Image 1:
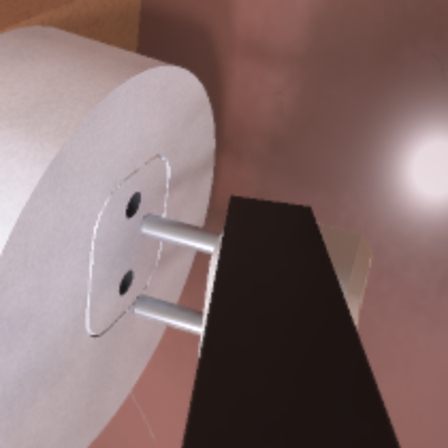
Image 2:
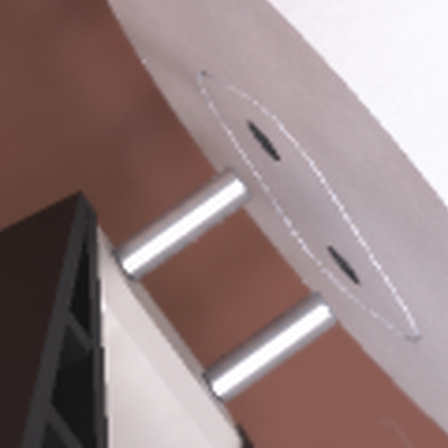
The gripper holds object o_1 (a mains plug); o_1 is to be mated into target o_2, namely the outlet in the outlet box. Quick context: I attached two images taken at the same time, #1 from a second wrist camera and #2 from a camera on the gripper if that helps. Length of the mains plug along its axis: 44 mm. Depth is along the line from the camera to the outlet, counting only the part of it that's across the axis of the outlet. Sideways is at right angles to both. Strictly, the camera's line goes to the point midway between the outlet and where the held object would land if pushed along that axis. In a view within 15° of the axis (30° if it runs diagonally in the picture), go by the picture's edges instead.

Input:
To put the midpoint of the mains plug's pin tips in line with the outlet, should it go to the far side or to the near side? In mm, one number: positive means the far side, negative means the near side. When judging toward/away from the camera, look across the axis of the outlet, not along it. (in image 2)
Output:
4
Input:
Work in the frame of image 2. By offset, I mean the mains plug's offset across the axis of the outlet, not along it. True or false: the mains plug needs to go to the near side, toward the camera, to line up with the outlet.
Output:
False
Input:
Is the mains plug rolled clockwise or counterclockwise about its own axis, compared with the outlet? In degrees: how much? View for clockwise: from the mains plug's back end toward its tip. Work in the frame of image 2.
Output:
Clockwise, 1 degree
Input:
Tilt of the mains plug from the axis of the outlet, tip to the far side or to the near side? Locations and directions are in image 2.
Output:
Near side
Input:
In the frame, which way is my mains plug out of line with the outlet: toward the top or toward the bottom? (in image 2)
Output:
bottom
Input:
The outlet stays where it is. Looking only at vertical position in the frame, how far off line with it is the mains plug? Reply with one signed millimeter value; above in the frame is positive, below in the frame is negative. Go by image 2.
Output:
-2 mm
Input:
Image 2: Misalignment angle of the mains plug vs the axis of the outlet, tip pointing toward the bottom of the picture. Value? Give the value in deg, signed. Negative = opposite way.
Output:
4
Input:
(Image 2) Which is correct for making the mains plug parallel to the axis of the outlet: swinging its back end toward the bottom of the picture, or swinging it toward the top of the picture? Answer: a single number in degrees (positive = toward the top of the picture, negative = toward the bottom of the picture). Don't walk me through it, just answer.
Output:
-4
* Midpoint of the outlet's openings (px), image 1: (129, 244)
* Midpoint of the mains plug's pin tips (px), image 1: (139, 264)
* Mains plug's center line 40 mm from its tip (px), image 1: (337, 320)
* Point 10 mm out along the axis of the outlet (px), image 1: (172, 262)
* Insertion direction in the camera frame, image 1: [-0.90, -0.26, 0.34]
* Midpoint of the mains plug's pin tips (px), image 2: (286, 243)
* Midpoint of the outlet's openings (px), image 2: (304, 204)
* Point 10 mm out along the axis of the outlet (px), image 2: (236, 259)
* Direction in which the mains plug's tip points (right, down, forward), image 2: [0.82, -0.57, 0.05]
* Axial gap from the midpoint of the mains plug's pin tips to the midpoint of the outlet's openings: 5 mm
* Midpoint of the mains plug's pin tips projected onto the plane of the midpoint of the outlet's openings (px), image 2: (321, 215)
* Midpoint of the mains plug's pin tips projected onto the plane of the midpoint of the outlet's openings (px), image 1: (118, 255)
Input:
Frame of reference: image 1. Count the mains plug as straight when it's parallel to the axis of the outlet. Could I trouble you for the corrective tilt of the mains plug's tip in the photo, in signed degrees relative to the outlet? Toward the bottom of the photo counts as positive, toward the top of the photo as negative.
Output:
-6°
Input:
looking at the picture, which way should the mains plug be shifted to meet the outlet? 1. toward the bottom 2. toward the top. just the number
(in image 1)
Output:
2
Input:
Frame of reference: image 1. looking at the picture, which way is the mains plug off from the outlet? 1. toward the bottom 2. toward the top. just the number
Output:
1
